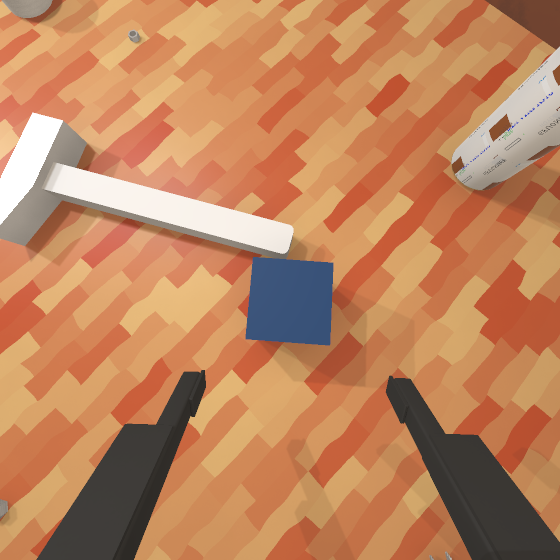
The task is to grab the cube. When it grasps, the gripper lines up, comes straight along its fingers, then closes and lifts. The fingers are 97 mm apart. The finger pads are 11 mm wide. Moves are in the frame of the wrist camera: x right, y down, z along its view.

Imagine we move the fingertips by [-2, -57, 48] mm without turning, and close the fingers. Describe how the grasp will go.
It's held firmly, and lifts cleanly.
